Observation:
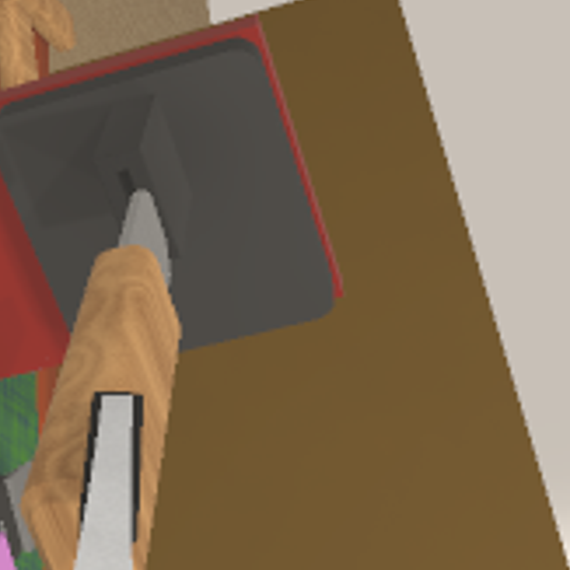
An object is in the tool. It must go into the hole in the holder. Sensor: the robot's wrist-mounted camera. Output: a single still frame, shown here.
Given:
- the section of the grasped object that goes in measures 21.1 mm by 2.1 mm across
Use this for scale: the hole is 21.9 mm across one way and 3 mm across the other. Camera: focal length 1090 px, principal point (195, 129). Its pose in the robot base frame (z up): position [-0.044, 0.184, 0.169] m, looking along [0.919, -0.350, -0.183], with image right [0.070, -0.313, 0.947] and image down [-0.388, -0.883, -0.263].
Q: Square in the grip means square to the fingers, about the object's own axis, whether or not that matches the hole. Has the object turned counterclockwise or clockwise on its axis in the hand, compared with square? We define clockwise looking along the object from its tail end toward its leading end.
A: counterclockwise
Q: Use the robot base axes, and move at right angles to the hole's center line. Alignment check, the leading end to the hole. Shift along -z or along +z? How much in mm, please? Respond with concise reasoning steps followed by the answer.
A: Move right ≈ -4.5 mm, along [0.00, -0.52, 0.85]
Move to the far side ≈ 8.8 mm, along [0.00, -0.85, -0.52]
z: -4.5 × 0.85 + 8.8 × -0.52 = -8.4 mm
Final answer: 8.4 mm -z
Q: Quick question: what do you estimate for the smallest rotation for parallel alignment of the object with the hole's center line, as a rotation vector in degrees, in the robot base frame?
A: [0, 0, 0]
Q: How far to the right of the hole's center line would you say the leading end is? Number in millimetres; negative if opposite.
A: +4.5
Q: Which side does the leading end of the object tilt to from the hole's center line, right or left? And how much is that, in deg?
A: 0 deg
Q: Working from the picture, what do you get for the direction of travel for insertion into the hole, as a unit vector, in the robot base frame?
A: [1.00, 0.00, 0.00]
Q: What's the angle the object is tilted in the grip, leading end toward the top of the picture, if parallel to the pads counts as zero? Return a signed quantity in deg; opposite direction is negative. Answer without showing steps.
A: +2
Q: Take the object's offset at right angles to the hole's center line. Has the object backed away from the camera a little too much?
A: No
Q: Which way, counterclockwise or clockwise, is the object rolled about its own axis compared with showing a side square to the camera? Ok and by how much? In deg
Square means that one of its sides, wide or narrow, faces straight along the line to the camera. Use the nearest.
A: 28 deg counterclockwise
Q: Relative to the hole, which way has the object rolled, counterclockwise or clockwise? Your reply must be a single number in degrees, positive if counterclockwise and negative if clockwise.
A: -2
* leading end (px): (155, 216)
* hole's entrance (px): (137, 210)
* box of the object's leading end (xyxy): [145, 192, 166, 240]
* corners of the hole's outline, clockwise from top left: (116, 172), (128, 169), (158, 247), (146, 250)
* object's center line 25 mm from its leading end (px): (143, 273)
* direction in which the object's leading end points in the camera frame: [0.07, -0.39, 0.92]
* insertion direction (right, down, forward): [0.07, -0.39, 0.92]
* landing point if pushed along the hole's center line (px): (163, 182)
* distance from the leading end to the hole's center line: 9.8 mm
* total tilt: 0 deg
